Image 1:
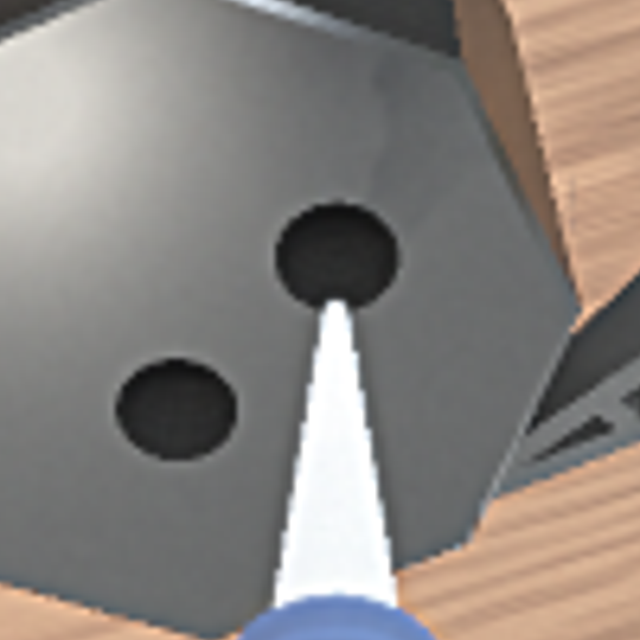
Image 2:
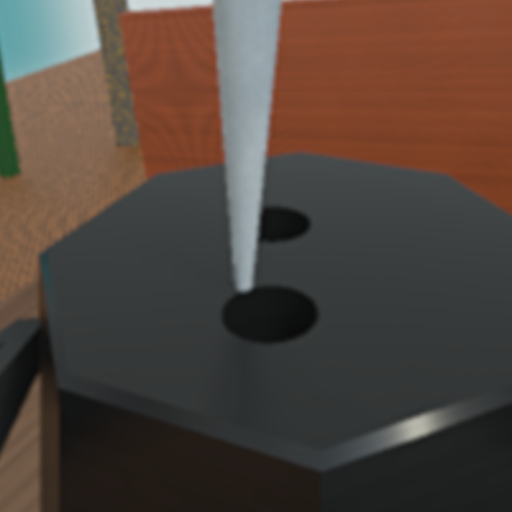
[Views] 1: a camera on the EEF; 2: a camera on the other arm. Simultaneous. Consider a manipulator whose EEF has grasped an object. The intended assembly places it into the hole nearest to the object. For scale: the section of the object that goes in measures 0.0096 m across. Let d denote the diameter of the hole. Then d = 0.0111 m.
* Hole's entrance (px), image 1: (337, 258)
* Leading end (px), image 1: (335, 312)
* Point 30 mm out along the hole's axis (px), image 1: (338, 473)
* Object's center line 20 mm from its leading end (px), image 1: (335, 452)
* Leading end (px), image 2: (243, 285)
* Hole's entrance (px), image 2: (270, 312)
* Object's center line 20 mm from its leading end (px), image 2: (245, 119)
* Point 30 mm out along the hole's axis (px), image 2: (273, 50)
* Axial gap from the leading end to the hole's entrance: 1 mm
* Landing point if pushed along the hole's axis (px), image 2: (243, 294)
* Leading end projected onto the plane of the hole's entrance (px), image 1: (335, 306)
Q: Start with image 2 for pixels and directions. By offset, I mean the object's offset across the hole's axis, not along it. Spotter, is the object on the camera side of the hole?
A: No
